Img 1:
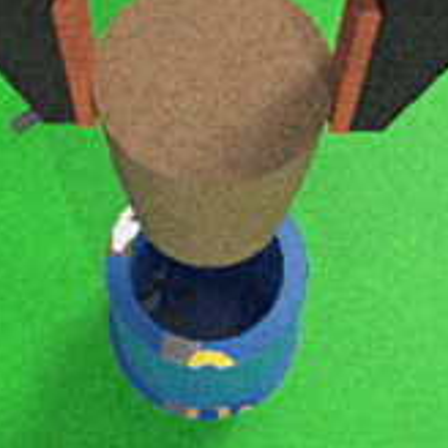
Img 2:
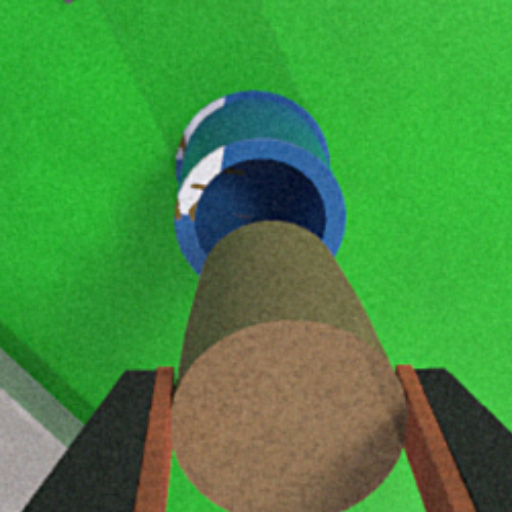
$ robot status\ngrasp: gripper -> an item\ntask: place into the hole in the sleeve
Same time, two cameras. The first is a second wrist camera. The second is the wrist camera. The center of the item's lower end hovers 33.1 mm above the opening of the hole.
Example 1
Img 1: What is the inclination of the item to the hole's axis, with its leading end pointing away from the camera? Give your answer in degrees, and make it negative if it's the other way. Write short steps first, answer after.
Leading end at (208, 190)
30 mm back along its center line: (212, 102)
If it were straight, that would be at (212, 102)
The difference has a component of 0.0 px nearer to the camera
At about 6.5 px/mm, that's 0.0 / 6.5 = 0.0 mm
Its tail end leans asin(0.0 / 30) = 0° that way
So: 0
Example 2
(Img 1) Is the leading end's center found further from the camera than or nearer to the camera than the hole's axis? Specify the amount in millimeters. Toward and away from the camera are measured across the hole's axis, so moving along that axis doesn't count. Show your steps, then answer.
Img 1: leading end at (208, 190), hole at (206, 264)
Img 2: leading end at (269, 286), hole at (260, 221)
Let g be the gap along the axis, d the offset away from img 1's camera, and s the offset to the right in img 1
s ≈ -0.1 mm
In img 1 it looks 11.7 mm out along the axis: 0.32 g + 0.95 d = 11.7
In img 2 it looks 11.9 mm out along the axis: 0.39 g - 0.91 d + 0.13 s = 11.9
Solving: g = 33.2 mm, d = 1.1 mm
So: further, 1.1 mm
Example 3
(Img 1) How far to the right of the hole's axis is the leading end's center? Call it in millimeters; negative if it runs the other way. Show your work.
Leading end at (208, 190), hole at (206, 264)
Gap along the axis ≈ 33.1 mm
Pushed straight in, it lands at (206, 258)
Its miss has a component of 0.3 px to the left
Scale that way ≈ 5.2 px/mm
Offset = 0.3 / 5.2 = 0.1 mm
So: -0.1
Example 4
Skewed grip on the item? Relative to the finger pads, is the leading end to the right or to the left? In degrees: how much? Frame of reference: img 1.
0 degrees
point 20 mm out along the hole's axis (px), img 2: (265, 260)
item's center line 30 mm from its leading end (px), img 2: (283, 388)
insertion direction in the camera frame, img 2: [-0.01, -0.26, 0.97]
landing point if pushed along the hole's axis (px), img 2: (260, 216)
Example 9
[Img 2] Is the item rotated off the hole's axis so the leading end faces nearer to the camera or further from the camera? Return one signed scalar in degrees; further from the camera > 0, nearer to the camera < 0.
0
